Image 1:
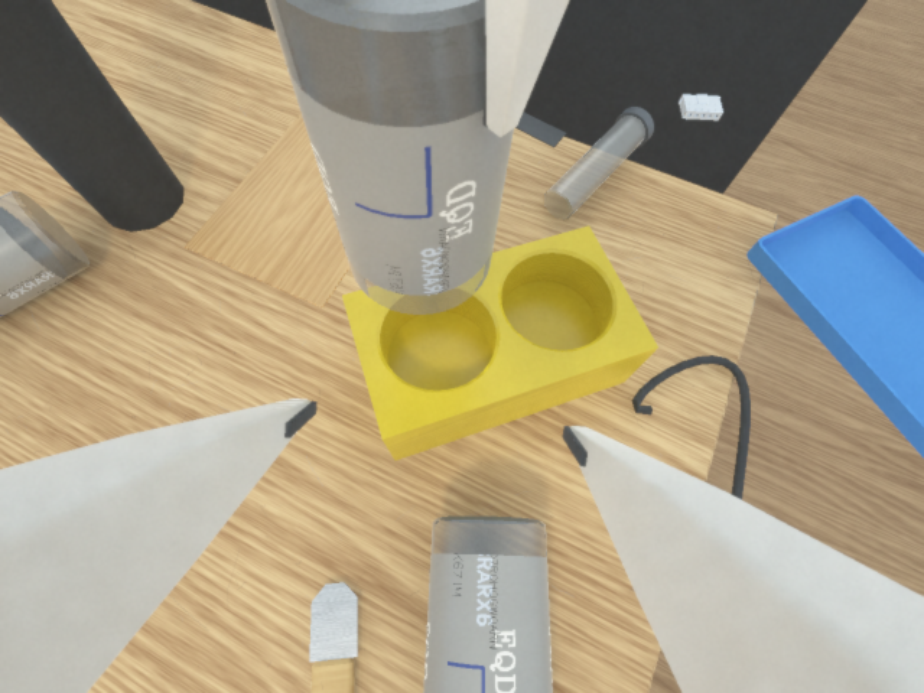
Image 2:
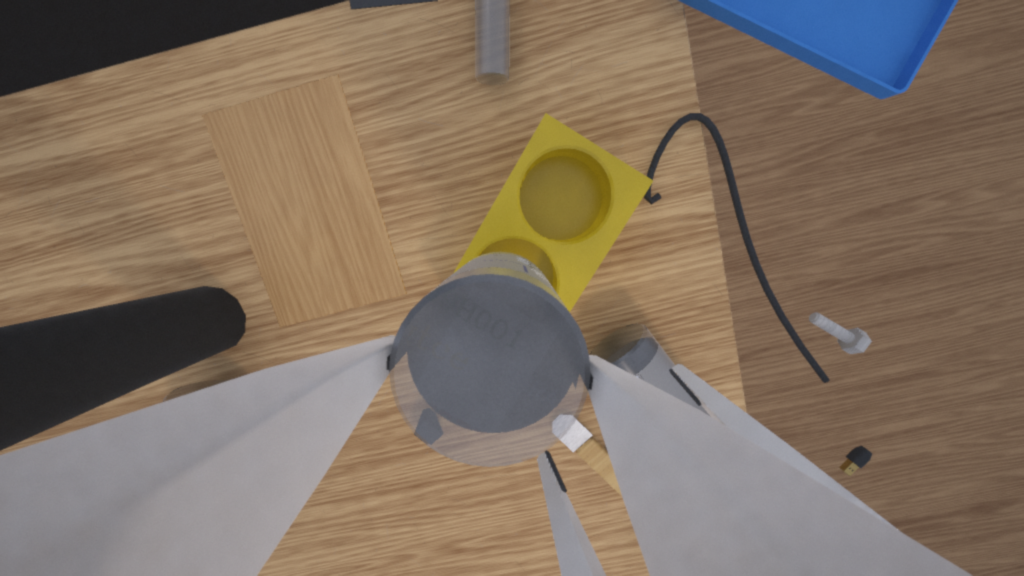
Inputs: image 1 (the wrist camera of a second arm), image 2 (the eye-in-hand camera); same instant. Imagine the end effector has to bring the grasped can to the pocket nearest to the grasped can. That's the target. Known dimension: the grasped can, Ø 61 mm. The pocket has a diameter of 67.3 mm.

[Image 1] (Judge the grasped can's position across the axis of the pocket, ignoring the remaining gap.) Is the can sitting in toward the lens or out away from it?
out
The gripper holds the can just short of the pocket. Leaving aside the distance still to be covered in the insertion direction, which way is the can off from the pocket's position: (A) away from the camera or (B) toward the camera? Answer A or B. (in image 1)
A
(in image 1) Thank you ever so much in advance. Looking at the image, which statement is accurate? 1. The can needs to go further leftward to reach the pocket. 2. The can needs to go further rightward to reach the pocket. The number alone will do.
2
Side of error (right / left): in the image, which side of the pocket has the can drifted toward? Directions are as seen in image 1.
Left
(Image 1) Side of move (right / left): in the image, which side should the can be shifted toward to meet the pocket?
Right
